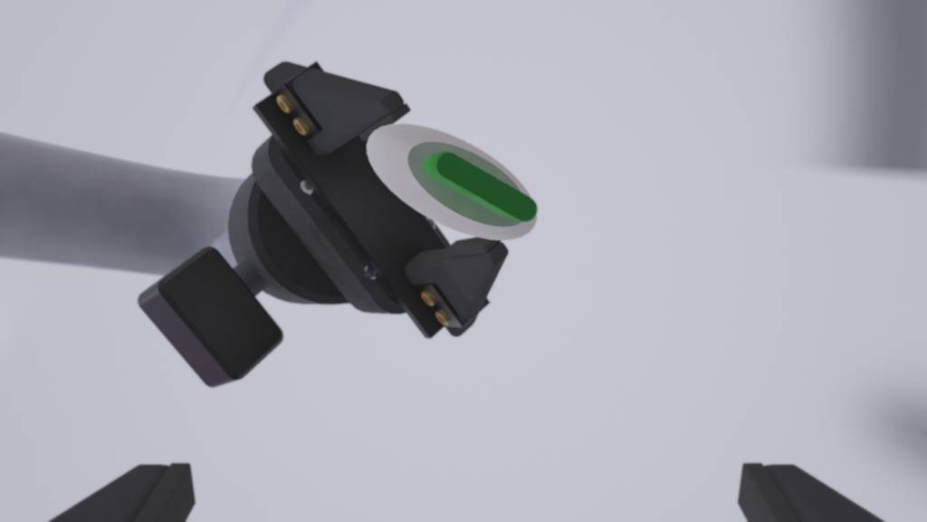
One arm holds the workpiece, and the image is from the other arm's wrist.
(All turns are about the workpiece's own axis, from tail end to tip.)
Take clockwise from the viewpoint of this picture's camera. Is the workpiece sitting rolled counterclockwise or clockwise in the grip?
Counterclockwise
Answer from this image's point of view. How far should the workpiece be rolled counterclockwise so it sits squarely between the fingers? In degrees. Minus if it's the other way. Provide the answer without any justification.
-25.1
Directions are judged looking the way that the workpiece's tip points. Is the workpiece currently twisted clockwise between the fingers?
Yes
